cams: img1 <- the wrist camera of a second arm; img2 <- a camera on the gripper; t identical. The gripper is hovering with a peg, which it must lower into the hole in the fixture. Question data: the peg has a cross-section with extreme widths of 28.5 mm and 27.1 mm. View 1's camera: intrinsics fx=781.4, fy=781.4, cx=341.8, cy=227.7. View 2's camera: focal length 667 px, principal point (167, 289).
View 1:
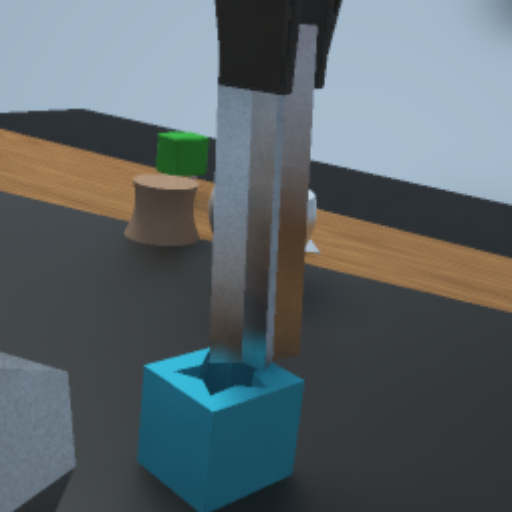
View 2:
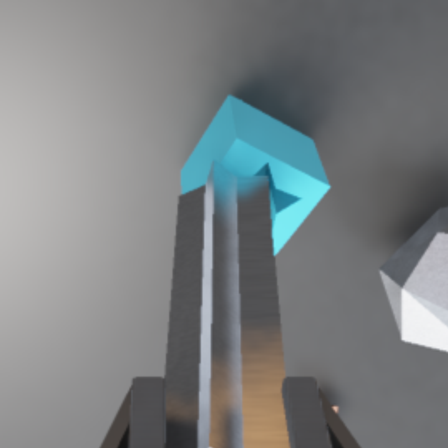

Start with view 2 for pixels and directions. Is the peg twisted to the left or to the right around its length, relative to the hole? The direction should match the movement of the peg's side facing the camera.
Left
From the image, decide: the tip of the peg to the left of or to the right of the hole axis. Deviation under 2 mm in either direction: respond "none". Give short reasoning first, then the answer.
Tip at (226, 197), hole at (254, 203)
Gap along the axis ≈ 3.4 mm
Pushed straight in, it lands at (225, 191)
Its miss has a component of 27.1 px to the left
Scale that way ≈ 3.15 px/mm
Offset = 27.1 / 3.15 = 8.6 mm
Final answer: Left
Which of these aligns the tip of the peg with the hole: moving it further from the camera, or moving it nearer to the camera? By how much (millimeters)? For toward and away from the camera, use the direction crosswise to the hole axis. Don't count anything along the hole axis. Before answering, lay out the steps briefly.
View 2: tip at (226, 197), hole at (254, 203)
View 1: tip at (251, 353), hole at (225, 373)
Let g be the gap along the axis, d the offset away from view 2's camera, and s the offset to the right in view 2
s ≈ -8.6 mm
In view 2 it looks -3.6 mm out along the axis: 0.54 g + 0.84 d + 0.03 s = -3.6
In view 1 it looks 6.4 mm out along the axis: 0.9 g + 0.07 d - 0.44 s = 6.4
Solving: g = 3.4 mm, d = -6.2 mm
Final answer: Further, 6.2 mm
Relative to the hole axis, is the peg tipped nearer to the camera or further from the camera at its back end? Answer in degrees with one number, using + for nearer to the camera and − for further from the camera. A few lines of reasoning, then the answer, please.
Tip at (226, 197)
50 mm back along its center line: (227, 312)
If it were straight, that would be at (239, 300)
The difference has a component of 10.6 px further from the camera
At about 2.93 px/mm, that's 10.6 / 2.93 = 3.6 mm
Its back end leans asin(3.6 / 50) = 4° that way, so its tip points nearer to the camera
Final answer: -4
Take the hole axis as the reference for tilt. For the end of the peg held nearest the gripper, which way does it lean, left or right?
left
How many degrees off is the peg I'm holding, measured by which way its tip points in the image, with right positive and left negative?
4°
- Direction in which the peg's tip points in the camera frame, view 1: [-0.06, 0.98, 0.18]
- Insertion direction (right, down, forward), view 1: [-0.13, 0.96, 0.26]
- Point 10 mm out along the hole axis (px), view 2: (258, 220)
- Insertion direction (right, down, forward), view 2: [0.00, -0.63, 0.77]
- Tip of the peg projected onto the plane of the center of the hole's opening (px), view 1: (250, 363)
